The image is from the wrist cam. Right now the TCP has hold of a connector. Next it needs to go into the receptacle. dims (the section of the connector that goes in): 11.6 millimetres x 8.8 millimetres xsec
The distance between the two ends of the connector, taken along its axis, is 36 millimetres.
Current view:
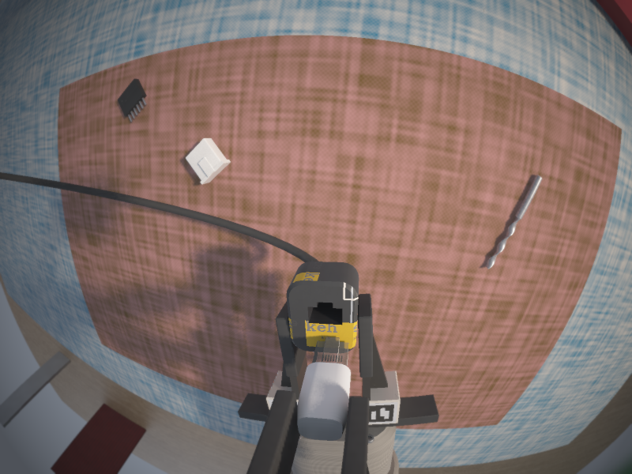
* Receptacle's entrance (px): (325, 316)
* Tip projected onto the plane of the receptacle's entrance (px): (333, 346)
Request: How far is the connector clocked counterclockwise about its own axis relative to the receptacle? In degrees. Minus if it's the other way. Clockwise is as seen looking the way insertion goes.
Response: 0
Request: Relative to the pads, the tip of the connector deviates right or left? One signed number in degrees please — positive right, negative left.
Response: -1
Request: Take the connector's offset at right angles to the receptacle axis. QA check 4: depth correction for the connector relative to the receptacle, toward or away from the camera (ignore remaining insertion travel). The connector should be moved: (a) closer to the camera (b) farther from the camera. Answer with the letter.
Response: a
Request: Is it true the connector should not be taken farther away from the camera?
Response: Yes
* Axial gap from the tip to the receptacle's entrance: 1.1 mm
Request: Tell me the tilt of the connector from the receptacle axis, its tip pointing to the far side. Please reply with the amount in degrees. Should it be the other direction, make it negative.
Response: 1
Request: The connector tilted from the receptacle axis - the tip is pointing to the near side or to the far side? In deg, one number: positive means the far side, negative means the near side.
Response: 1
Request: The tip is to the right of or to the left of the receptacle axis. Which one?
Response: Right
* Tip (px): (332, 347)
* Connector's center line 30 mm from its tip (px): (322, 412)
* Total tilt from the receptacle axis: 1°
